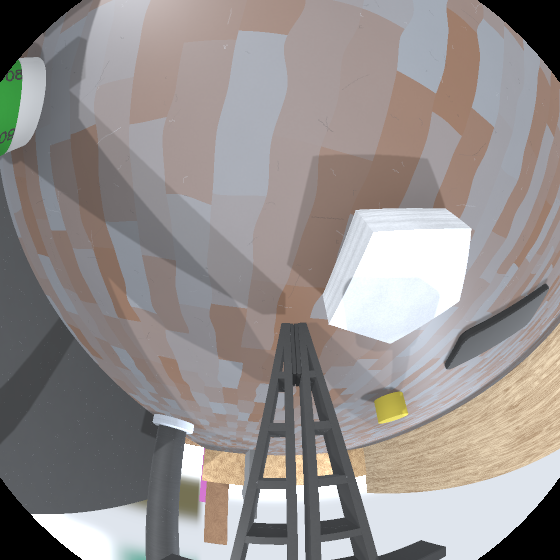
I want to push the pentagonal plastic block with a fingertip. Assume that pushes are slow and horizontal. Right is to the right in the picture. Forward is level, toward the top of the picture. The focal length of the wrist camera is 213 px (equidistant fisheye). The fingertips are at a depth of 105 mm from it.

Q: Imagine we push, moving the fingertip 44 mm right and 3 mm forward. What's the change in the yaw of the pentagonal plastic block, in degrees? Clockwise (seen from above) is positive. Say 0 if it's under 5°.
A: -21

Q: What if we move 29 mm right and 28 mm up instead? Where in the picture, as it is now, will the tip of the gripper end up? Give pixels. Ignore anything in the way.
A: [360, 378]

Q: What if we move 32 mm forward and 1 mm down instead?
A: [296, 282]

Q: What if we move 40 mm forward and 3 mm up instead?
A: [298, 272]

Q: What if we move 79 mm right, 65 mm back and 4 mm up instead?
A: [387, 377]

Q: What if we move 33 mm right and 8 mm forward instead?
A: [359, 320]
